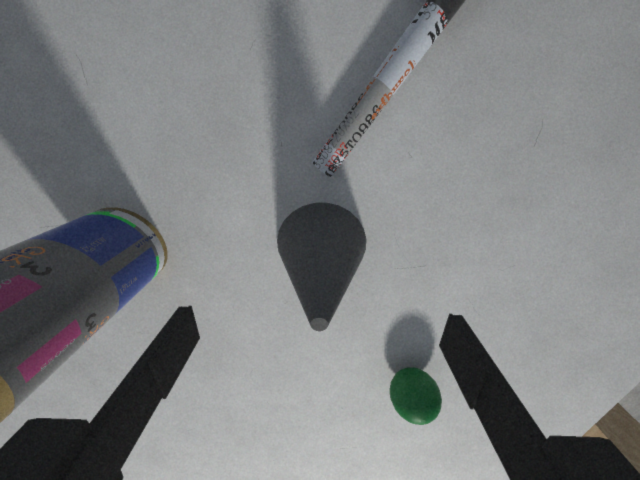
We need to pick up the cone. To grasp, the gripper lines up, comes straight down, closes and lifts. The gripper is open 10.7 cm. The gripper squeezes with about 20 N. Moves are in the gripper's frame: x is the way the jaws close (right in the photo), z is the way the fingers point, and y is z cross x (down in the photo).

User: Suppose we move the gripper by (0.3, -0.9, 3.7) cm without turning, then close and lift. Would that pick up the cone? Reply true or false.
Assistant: false

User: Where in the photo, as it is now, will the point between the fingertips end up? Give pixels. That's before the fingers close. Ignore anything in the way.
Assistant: (327, 263)

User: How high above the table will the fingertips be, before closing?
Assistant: 6.3 cm

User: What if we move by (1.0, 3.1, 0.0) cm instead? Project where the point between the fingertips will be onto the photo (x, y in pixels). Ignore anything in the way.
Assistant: (338, 374)

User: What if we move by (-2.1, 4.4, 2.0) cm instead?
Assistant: (282, 354)
